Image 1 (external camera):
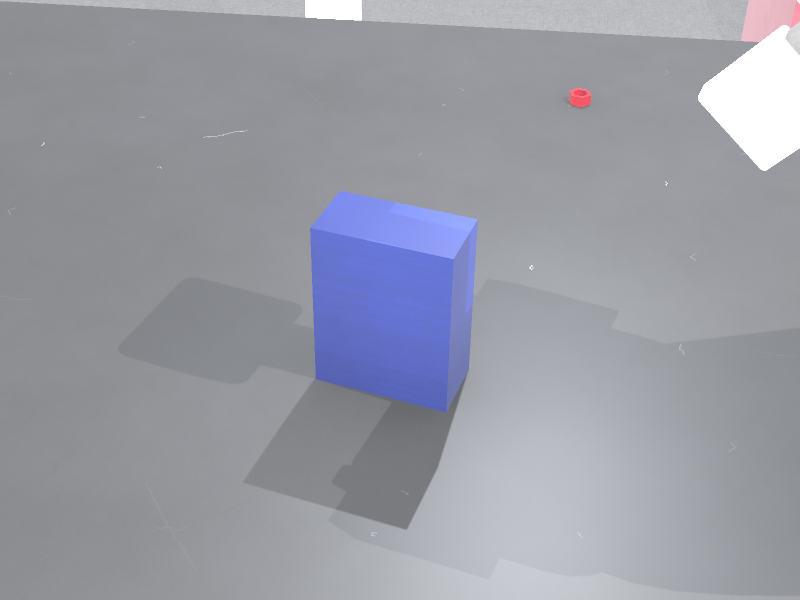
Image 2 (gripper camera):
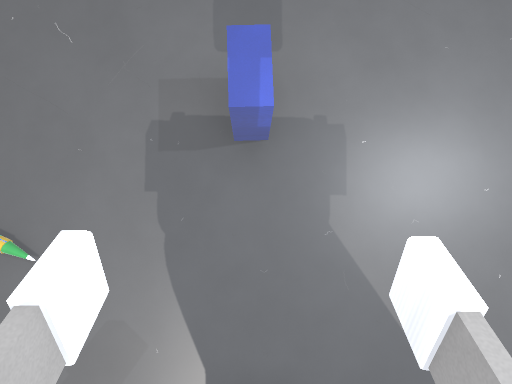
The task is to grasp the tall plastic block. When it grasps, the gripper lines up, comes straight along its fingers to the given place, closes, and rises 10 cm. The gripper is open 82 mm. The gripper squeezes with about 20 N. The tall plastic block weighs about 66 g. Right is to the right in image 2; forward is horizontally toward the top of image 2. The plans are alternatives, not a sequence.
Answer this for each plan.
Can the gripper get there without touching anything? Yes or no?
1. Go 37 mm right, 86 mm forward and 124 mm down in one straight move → No
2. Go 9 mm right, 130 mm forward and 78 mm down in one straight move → Yes
